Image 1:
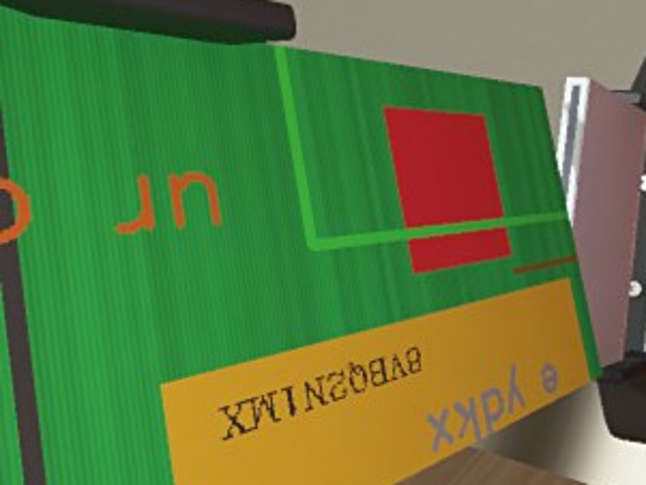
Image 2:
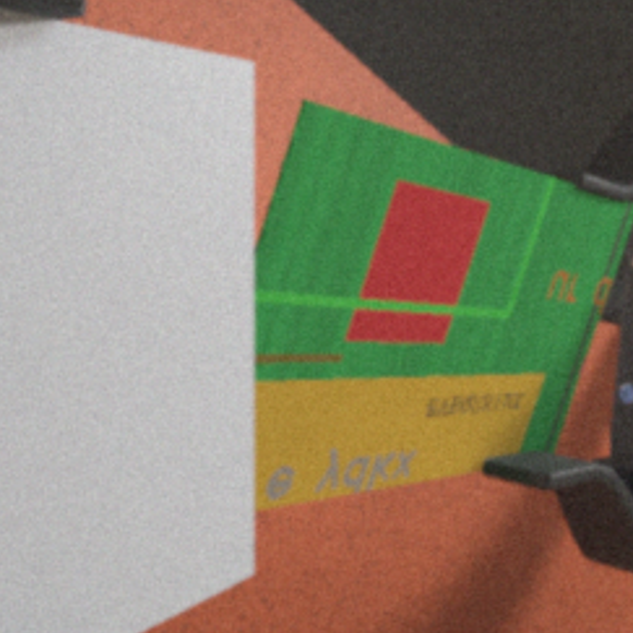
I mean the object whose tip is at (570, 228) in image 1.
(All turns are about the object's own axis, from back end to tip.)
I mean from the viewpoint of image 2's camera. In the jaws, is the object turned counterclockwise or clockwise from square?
Clockwise
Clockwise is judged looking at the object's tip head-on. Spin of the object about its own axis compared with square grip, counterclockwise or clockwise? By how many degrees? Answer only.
14.6° clockwise
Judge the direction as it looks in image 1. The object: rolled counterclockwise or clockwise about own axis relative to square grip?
Counterclockwise
